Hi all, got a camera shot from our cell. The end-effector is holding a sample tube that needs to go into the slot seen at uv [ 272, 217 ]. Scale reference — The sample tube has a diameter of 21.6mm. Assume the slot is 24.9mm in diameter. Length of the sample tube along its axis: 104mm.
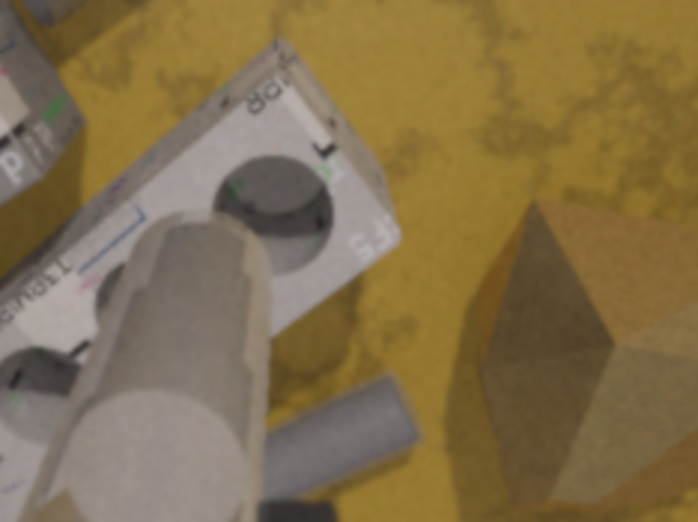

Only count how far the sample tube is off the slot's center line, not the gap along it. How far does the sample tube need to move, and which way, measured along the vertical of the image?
9.3 mm toward the bottom
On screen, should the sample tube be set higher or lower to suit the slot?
lower
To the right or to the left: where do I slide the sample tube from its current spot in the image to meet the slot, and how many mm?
To the right, 9.7 mm
